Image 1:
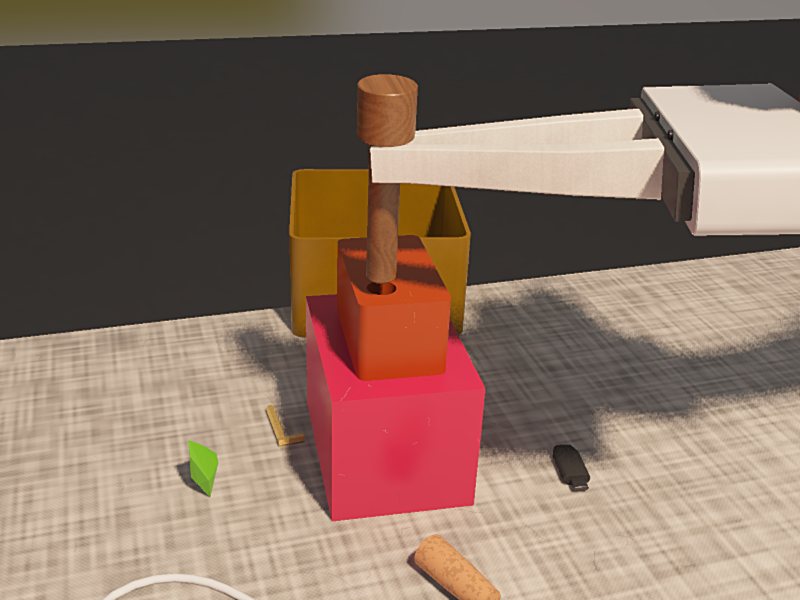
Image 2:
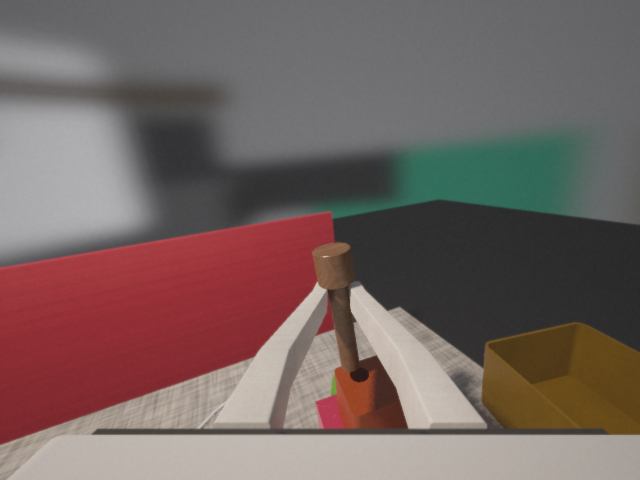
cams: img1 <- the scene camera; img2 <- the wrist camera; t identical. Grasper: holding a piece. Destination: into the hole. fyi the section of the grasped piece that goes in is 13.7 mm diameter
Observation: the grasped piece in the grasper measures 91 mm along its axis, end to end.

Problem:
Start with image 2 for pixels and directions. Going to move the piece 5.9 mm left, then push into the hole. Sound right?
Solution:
No. That move goes the wrong way. Tilt the piece's tail end 4 deg right, pivoting on its leading end. Move the piece 5.9 mm right. Then push it straight in.

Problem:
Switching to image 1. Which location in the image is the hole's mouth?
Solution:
[381, 288]

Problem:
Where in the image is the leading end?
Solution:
[381, 277]

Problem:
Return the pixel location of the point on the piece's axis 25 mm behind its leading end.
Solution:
[382, 228]

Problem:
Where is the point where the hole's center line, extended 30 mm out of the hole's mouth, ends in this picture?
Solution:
[383, 228]

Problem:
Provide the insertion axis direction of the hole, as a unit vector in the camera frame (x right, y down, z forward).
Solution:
[-0.04, 0.88, 0.48]

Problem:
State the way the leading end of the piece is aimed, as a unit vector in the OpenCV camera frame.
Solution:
[-0.04, 0.84, 0.53]

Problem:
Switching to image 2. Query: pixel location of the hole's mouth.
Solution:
[359, 374]

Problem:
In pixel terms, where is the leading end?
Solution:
[350, 366]

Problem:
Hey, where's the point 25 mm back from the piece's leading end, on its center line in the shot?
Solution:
[345, 337]

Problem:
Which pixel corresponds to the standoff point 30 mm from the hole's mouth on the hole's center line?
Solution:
[356, 339]

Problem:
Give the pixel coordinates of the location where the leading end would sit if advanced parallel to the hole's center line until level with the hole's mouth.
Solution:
[351, 375]

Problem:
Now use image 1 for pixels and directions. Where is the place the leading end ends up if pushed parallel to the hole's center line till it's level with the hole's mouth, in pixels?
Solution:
[380, 293]

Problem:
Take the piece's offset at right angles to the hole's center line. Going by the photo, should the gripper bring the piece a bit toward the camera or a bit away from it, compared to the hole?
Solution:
A bit away from the camera, 5.9 mm.

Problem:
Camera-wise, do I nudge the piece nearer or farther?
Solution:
farther
